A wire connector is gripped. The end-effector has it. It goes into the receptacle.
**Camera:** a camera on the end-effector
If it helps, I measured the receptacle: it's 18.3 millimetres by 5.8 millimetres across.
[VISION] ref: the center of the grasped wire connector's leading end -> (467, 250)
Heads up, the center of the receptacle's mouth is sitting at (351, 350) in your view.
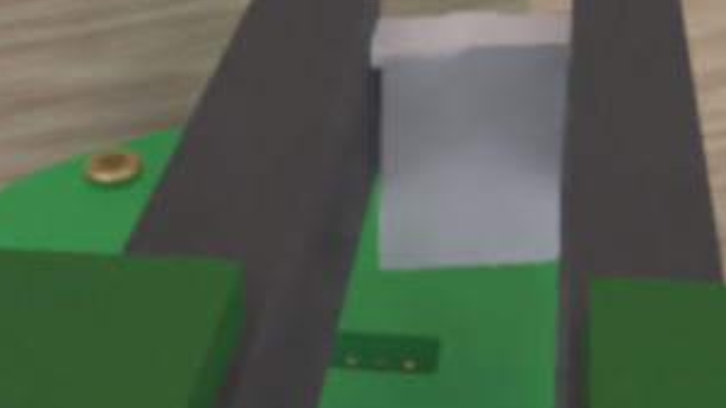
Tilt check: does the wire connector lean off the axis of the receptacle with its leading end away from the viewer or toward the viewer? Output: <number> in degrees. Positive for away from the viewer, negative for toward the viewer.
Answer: 0
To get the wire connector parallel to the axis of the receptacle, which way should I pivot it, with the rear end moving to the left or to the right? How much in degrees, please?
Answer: 0 degrees
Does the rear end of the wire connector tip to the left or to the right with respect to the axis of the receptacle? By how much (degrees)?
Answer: 0 degrees
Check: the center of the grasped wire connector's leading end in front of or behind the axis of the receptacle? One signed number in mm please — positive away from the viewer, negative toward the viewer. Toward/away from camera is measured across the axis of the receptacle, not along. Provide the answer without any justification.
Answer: +3
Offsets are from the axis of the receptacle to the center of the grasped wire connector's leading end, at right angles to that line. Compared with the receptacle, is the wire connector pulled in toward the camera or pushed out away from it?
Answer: Pushed out
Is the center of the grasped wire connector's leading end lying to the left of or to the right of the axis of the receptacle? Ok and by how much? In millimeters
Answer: right, 12 mm
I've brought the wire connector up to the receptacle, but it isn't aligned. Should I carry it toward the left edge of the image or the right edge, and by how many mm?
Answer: The left edge, 12 mm
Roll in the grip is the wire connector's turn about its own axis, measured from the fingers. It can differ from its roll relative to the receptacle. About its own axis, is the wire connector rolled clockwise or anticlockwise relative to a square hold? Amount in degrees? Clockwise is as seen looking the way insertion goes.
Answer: anticlockwise, 10 degrees
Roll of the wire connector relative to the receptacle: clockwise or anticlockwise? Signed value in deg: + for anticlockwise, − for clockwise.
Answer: +11
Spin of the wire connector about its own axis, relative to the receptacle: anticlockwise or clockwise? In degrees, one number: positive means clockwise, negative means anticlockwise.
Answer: -11
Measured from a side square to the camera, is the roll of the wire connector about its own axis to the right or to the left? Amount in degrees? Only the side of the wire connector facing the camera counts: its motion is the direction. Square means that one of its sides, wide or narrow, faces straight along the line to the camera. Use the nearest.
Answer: right, 6 degrees
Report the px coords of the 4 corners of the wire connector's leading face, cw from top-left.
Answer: (378, 239), (550, 230), (558, 262), (380, 272)
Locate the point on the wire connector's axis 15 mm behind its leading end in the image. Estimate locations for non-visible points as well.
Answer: (471, 125)
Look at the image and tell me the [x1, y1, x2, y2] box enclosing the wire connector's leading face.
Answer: [378, 230, 558, 272]
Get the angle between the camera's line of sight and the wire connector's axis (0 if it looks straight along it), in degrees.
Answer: 53 degrees
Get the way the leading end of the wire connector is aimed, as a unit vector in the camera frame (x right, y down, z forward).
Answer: [-0.07, 0.90, 0.43]
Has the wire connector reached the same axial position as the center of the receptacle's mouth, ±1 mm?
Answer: no
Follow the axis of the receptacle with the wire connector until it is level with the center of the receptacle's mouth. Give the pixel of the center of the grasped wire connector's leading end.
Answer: (465, 330)
